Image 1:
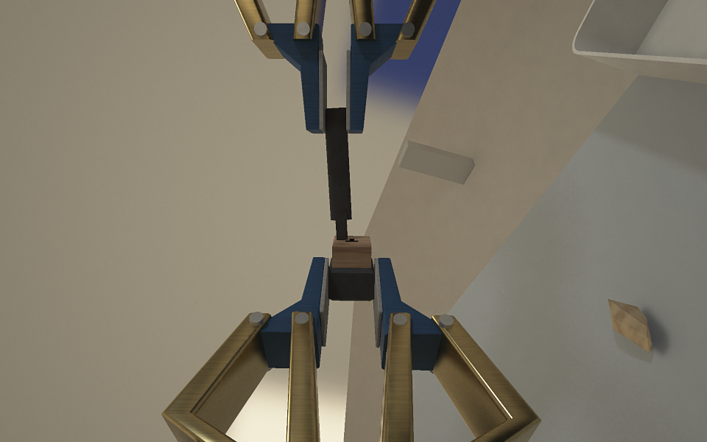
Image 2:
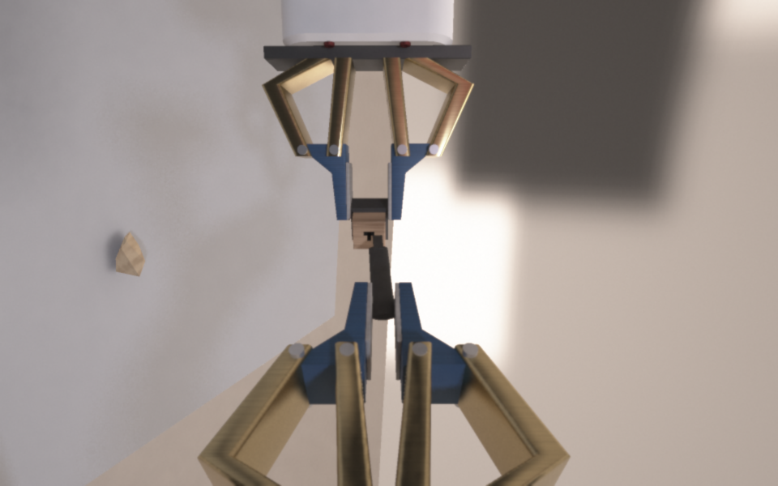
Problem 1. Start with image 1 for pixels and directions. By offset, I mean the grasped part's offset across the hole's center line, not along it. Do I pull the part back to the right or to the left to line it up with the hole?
right
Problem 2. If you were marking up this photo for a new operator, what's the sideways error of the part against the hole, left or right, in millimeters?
Left, 4.1 mm
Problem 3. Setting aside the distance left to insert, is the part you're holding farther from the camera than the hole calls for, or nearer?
Farther
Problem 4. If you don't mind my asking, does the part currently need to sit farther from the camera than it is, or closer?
closer
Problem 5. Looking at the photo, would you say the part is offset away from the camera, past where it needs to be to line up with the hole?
Yes
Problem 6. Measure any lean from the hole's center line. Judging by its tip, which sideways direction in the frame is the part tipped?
Right
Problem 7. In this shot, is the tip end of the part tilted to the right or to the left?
It's tilted to the right.
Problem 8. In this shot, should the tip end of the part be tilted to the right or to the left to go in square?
It should be tilted to the left.
